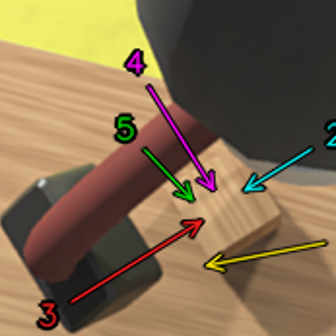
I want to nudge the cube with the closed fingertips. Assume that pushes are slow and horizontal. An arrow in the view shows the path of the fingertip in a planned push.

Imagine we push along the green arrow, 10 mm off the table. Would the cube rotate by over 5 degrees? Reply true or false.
true
